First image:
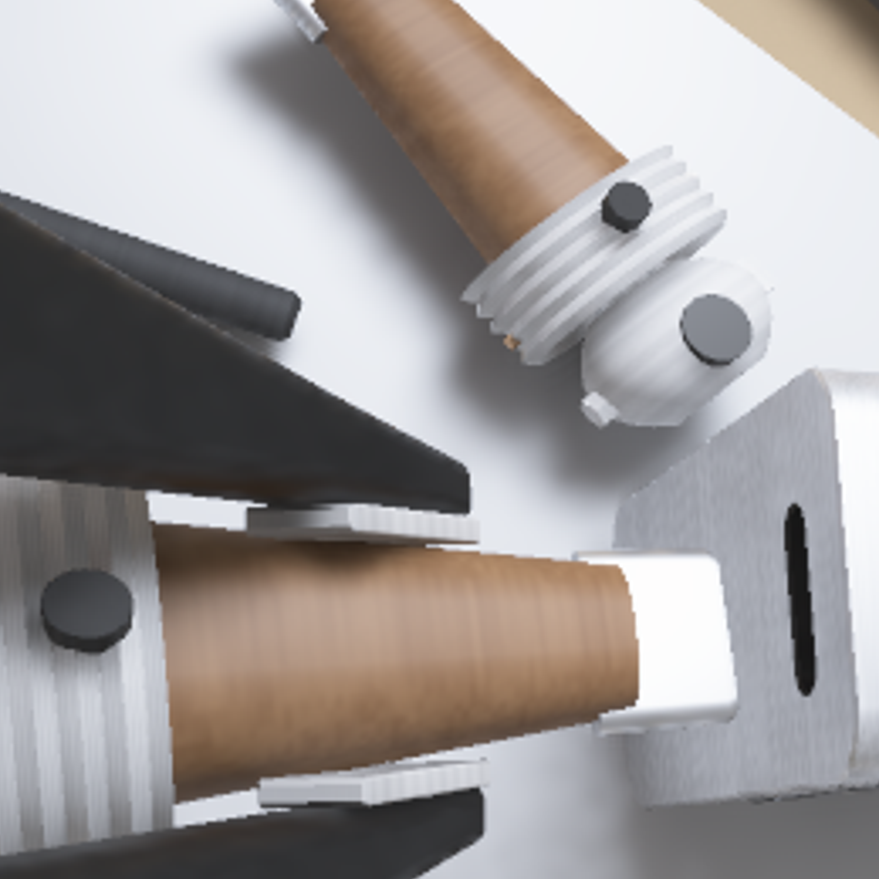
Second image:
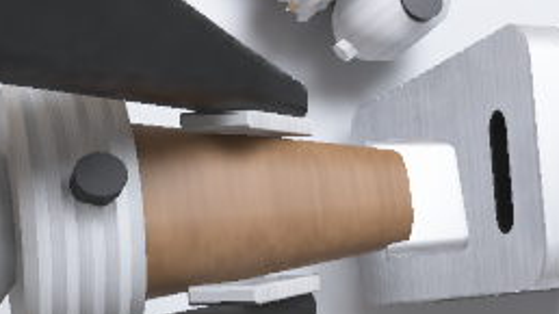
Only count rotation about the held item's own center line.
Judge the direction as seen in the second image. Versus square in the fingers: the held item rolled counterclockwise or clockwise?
Counterclockwise
